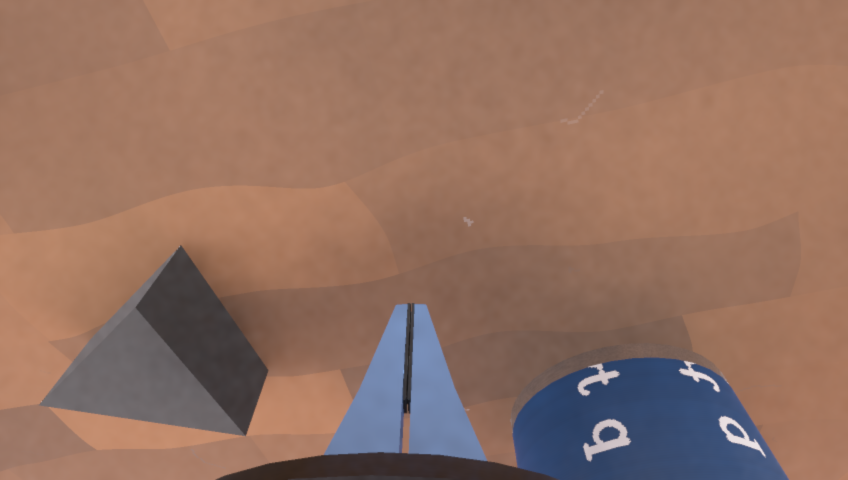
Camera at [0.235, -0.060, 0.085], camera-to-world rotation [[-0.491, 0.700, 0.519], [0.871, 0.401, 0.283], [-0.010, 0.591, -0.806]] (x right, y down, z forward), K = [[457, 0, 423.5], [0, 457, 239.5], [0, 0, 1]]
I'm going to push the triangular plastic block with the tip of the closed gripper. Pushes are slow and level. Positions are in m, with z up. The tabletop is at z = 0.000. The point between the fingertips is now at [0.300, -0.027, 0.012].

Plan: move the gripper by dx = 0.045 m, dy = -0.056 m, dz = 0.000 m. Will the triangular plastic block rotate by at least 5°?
Yes.
